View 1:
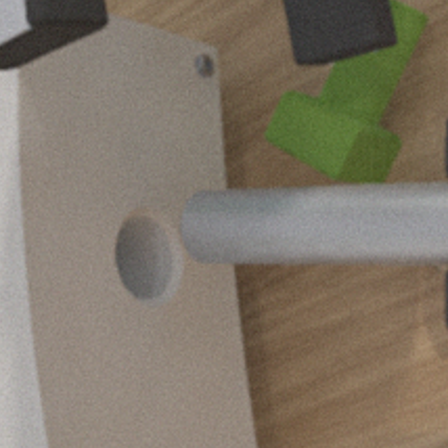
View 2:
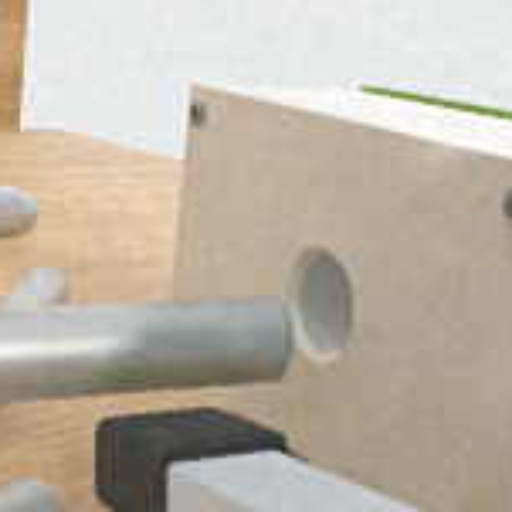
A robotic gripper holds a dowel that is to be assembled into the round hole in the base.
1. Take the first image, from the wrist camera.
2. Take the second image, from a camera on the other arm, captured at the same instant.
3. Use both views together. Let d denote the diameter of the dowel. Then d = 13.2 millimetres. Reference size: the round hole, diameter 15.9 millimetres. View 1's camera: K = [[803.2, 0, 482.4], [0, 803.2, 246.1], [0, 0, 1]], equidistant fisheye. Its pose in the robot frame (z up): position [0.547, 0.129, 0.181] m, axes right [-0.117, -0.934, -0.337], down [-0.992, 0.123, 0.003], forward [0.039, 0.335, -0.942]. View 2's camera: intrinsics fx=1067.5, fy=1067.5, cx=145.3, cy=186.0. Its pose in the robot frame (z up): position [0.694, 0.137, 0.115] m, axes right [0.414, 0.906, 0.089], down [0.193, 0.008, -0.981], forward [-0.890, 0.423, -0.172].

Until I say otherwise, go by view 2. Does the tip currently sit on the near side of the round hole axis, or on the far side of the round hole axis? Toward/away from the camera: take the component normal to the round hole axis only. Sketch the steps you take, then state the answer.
View 2: tip at (277,338), round hole at (318,304)
View 1: tip at (199,227), round hole at (150,256)
Let g be the gap along the axis, d the offset away from view 2's camera, and s the offset downward in view 2
s ≈ 4.9 mm
In view 2 it looks 6.5 mm out along the axis: 0.83 g + 0.56 d - 0.01 s = 6.5
In view 1 it looks -3.9 mm across the axis (down is positive): 0.97 d - 0.24 s = -3.9
Solving: g = 9.8 mm, d = -2.8 mm
Answer: Near side
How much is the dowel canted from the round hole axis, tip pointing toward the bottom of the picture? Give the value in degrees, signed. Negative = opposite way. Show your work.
Tip at (277,338)
30 mm back along its center line: (87,350)
If it were straight, that would be at (95,349)
The difference has a component of 0.9 px toward the bottom of the picture
At about 7.08 px/mm, that's 0.9 / 7.08 = 0.1 mm
Its tail end leans asin(0.1 / 30) = 0° that way
Answer: 0
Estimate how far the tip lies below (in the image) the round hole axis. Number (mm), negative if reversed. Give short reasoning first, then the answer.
Tip at (277,338), round hole at (318,304)
Gap along the axis ≈ 9.8 mm
Pushed straight in, it lands at (330,334)
Its miss has a component of 31.0 px toward the bottom of the picture
Scale that way ≈ 6.37 px/mm
Offset = 31.0 / 6.37 = 4.9 mm
Answer: +4.9
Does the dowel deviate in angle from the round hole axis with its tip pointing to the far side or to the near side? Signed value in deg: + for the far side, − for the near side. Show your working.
Tip at (277,338)
30 mm back along its center line: (87,350)
If it were straight, that would be at (95,349)
The difference has a component of 10.4 px to the far side
At about 2.62 px/mm, that's 10.4 / 2.62 = 4.0 mm
Its tail end leans asin(4.0 / 30) = 8° that way, so its tip points to the near side
Answer: -8
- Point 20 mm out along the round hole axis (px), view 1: (232,243)
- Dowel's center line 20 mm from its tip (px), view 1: (292,225)
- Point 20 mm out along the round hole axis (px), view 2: (207,309)
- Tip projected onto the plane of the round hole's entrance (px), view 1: (161,234)
